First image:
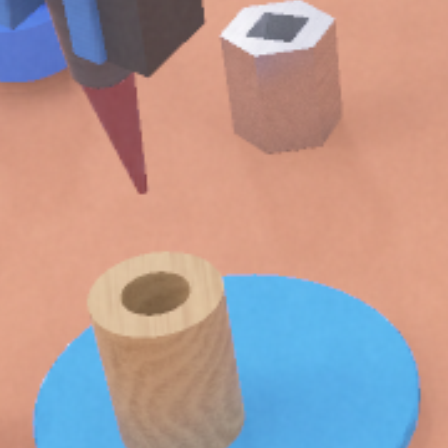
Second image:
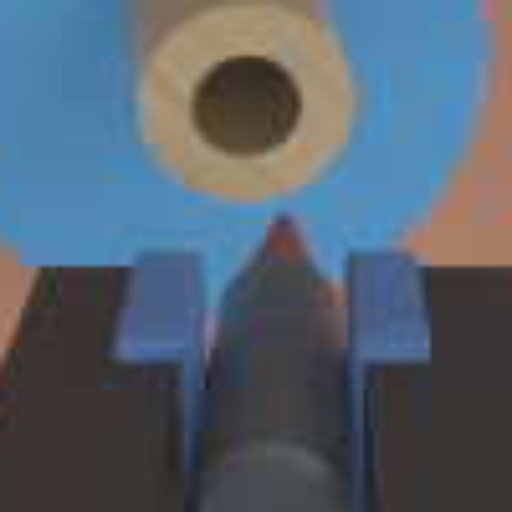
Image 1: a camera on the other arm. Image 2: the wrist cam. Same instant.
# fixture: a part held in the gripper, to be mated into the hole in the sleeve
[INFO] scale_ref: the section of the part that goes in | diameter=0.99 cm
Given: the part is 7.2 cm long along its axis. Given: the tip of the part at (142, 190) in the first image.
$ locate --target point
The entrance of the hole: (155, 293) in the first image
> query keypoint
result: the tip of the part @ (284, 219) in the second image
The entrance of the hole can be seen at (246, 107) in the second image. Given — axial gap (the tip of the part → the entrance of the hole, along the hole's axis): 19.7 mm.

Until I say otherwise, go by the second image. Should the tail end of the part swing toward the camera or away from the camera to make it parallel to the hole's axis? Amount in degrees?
15° away
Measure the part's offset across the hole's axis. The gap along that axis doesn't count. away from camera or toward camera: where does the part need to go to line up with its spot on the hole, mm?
toward camera, 5.1 mm
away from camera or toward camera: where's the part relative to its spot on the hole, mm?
away from camera, 5.1 mm
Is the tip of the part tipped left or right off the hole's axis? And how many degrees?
5° right
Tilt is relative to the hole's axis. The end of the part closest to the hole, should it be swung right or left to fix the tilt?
It should be swung left.
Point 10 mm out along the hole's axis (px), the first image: (146, 250)
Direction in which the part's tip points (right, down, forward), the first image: [0.10, 0.46, 0.88]
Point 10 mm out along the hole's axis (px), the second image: (254, 144)
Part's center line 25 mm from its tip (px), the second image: (280, 292)
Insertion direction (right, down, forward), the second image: [-0.13, -0.55, 0.83]
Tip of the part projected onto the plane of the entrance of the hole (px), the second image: (266, 141)
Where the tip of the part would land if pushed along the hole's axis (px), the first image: (160, 276)
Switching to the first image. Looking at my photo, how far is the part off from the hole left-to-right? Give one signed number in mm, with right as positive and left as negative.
+1.5 mm
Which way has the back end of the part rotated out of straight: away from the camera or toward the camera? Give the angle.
Toward the camera, 15°
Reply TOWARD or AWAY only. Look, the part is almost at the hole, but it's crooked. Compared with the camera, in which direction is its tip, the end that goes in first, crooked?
AWAY
